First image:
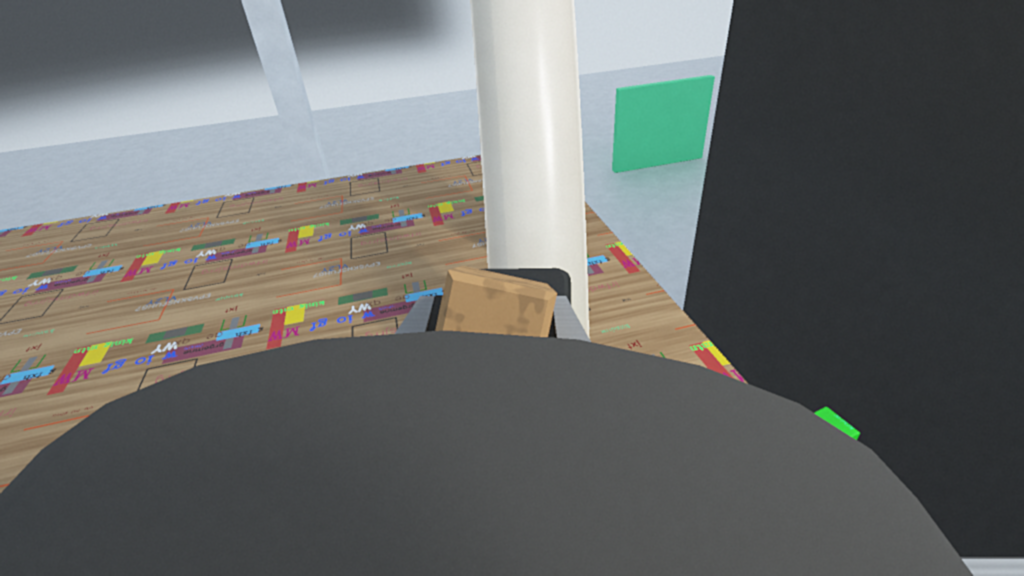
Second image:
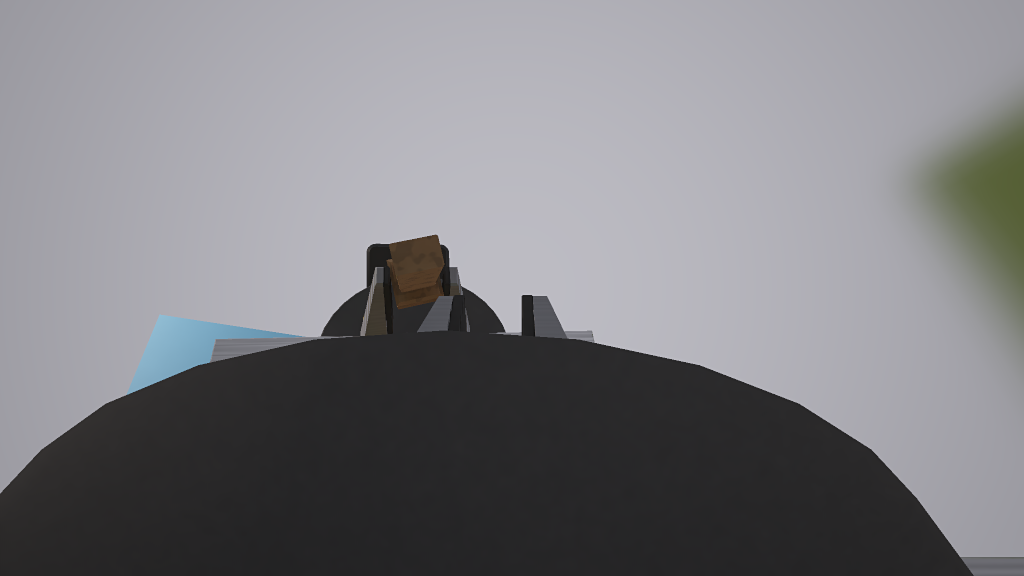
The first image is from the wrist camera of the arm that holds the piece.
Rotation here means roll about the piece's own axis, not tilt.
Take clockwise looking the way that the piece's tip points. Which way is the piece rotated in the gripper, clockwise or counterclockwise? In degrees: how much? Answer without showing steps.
12° clockwise

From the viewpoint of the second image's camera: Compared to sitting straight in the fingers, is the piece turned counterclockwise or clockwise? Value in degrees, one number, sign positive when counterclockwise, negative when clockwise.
12

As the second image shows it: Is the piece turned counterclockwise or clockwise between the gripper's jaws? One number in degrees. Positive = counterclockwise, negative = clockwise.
12
